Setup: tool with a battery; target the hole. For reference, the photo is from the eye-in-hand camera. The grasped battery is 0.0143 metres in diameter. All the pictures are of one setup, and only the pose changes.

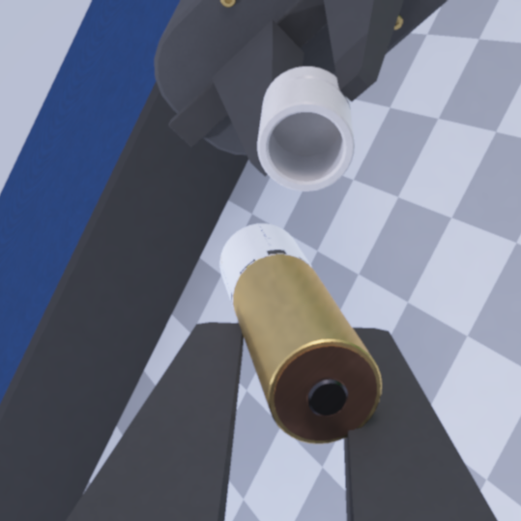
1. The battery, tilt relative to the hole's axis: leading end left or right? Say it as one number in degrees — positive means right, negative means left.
-12
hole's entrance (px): (305, 148)
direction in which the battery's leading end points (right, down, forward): [-0.16, -0.32, 0.93]
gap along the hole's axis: 35 mm

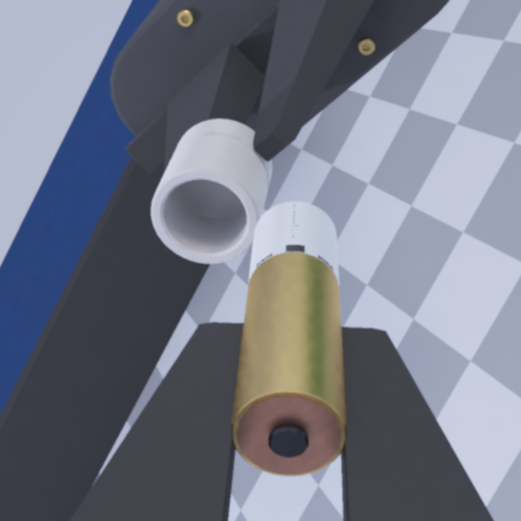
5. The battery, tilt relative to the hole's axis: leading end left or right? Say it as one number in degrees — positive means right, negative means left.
-3
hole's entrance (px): (204, 218)
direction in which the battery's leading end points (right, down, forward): [0.05, -0.52, 0.85]
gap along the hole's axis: 7 mm

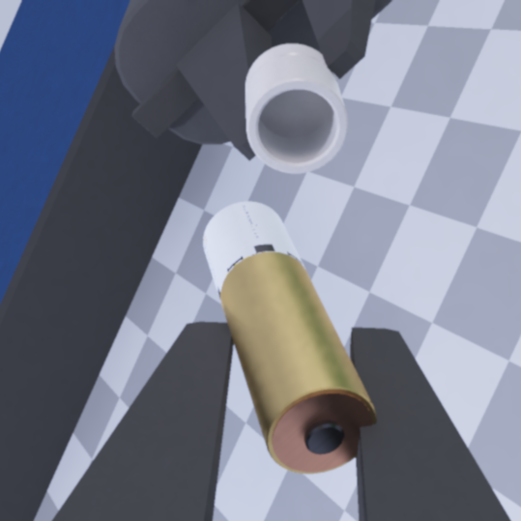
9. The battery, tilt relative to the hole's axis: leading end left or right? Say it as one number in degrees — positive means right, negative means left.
-11
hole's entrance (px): (297, 128)
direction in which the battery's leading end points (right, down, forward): [-0.21, -0.51, 0.83]
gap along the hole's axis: 29 mm
